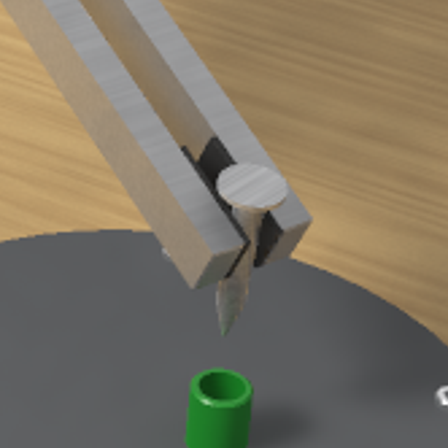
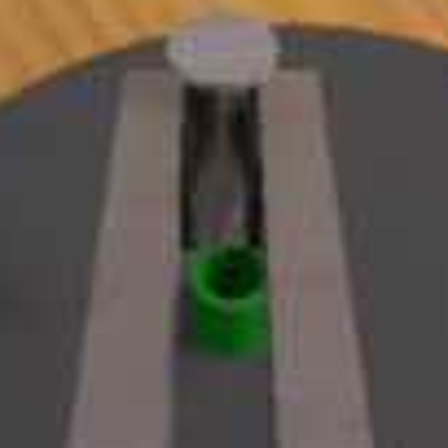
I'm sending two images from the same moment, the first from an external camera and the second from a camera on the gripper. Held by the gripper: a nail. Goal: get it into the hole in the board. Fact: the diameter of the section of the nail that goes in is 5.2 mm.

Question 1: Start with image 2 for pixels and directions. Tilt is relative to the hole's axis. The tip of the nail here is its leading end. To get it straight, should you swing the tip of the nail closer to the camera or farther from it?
farther

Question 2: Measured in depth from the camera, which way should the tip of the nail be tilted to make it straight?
Away from the camera

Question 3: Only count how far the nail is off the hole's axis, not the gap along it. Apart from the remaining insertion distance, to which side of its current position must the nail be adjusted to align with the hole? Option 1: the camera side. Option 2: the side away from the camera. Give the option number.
2

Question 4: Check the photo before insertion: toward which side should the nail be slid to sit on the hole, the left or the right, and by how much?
The right, 1.8 mm

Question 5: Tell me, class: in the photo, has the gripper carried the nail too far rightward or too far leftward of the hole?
It has carried it too far leftward.
